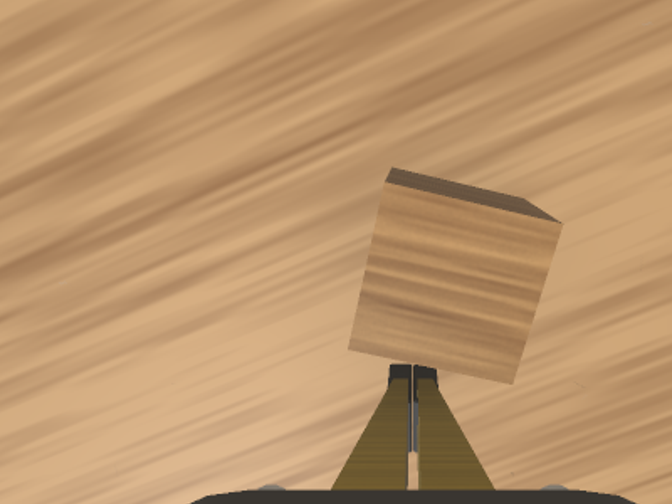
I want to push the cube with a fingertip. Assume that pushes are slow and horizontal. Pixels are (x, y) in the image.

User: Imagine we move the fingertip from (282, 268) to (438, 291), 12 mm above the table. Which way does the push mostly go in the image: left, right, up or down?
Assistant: right

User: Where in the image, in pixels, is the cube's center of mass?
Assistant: (446, 265)

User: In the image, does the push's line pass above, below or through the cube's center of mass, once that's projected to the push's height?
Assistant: Below it

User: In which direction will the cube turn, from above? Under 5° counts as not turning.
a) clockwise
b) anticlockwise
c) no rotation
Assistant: b
